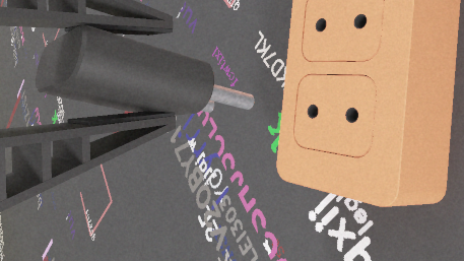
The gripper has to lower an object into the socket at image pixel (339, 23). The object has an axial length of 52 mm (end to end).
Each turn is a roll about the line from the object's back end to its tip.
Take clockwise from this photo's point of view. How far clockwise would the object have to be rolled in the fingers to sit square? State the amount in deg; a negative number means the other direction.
5.8
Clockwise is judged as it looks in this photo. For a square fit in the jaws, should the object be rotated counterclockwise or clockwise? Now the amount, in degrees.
clockwise, 5.8°
